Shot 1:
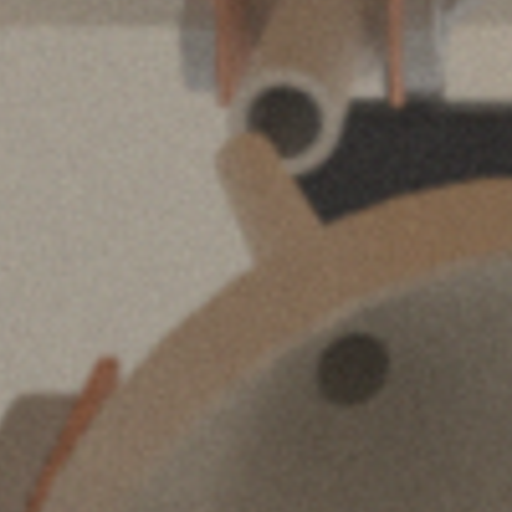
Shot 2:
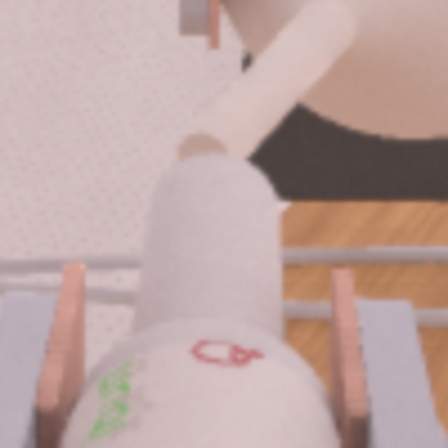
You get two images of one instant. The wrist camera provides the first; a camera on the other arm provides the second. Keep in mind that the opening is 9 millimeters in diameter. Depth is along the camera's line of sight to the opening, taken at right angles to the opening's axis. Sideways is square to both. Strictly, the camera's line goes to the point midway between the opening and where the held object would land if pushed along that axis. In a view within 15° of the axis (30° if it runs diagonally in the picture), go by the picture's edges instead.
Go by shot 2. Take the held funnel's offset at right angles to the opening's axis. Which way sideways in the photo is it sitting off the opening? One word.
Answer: left

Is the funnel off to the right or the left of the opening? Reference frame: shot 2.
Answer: It's off to the left.

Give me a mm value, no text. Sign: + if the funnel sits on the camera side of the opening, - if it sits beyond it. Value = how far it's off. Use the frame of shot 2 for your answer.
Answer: -2.9

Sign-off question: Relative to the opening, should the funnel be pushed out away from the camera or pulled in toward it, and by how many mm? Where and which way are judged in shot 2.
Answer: In toward the camera, 2.9 mm

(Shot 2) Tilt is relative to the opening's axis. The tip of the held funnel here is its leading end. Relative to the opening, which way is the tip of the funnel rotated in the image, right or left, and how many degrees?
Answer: Left, 19 degrees
